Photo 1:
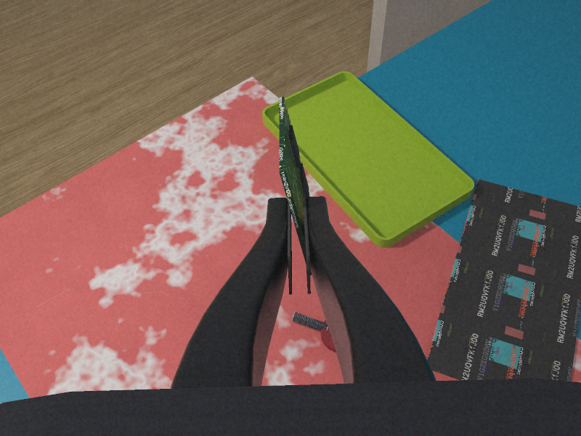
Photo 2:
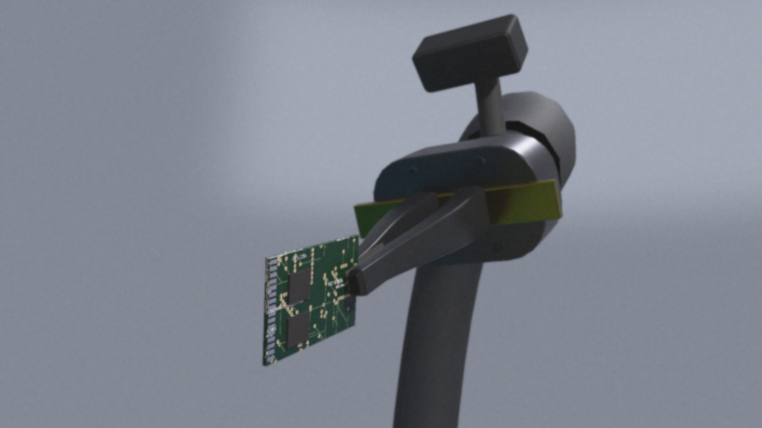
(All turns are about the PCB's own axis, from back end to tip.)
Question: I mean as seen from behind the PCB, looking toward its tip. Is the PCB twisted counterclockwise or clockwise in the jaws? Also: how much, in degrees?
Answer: counterclockwise, 12°
